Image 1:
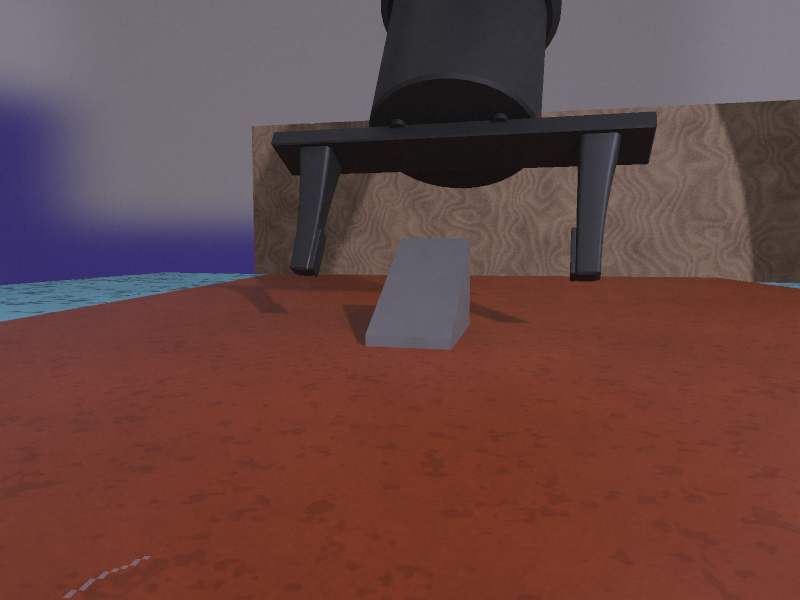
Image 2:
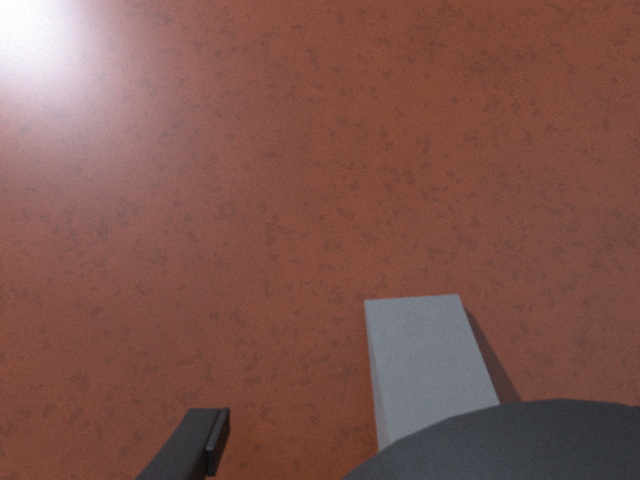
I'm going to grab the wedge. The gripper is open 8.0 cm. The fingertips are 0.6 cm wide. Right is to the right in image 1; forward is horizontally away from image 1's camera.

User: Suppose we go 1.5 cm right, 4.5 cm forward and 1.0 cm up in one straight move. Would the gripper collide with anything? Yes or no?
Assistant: No
